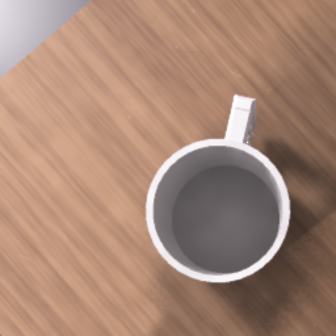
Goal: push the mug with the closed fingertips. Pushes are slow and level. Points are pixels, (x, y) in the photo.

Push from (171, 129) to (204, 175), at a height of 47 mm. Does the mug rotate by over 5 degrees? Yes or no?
No
